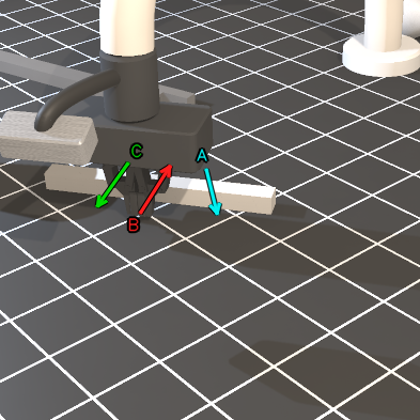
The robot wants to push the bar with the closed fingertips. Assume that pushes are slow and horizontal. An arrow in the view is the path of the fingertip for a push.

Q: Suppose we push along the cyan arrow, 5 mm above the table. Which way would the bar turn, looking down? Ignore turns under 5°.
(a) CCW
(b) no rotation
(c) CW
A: c
